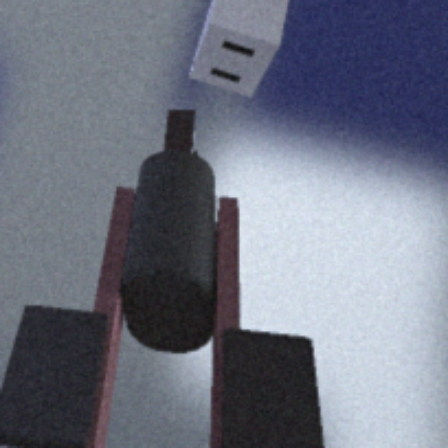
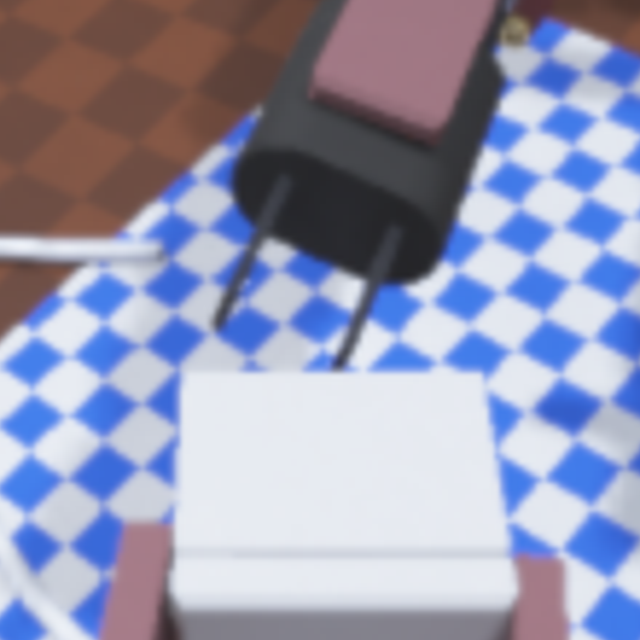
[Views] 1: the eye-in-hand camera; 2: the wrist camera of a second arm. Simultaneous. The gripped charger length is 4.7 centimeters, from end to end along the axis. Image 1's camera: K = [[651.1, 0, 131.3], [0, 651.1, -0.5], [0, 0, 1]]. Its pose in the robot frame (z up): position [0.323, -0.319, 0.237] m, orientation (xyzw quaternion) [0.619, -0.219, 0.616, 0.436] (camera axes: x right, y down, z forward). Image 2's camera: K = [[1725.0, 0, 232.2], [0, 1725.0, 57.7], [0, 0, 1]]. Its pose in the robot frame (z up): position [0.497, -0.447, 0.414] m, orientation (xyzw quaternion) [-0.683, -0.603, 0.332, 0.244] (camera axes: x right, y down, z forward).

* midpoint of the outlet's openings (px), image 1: (231, 62)
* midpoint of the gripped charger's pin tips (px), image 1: (183, 131)
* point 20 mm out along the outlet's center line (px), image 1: (214, 130)
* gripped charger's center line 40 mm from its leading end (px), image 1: (170, 279)
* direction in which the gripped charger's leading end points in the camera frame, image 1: [0.13, -0.52, 0.84]
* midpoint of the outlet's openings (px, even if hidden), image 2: (329, 445)
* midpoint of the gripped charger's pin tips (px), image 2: (280, 340)
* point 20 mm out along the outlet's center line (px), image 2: (321, 295)
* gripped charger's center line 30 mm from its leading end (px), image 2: (365, 148)
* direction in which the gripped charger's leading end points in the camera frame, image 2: [-0.34, 0.60, -0.73]
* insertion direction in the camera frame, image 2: [-0.01, 0.54, -0.84]
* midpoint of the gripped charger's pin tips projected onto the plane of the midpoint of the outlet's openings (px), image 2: (283, 499)
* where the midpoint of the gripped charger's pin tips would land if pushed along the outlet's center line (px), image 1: (202, 62)

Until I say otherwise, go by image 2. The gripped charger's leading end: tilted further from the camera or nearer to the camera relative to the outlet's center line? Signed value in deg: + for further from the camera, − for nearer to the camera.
+5.8

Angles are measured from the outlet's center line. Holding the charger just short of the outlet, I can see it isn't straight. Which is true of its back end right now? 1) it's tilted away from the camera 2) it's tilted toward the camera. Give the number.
2

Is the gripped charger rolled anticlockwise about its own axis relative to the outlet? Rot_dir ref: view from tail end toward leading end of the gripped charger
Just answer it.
yes

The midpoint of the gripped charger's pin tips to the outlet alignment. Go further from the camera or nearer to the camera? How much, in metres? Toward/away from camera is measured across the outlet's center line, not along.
nearer, 0.0065 m

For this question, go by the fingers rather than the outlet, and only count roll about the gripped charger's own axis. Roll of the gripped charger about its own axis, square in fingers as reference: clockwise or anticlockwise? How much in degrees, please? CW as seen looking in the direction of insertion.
anticlockwise, 5.1°

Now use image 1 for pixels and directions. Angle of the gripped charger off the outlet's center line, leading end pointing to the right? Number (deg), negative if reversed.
-7.9

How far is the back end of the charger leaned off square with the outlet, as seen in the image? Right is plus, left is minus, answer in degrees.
7.9°

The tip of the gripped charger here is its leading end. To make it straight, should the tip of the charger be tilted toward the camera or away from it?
The tip should be tilted 18.8° toward the camera.

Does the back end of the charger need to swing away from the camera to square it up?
Yes
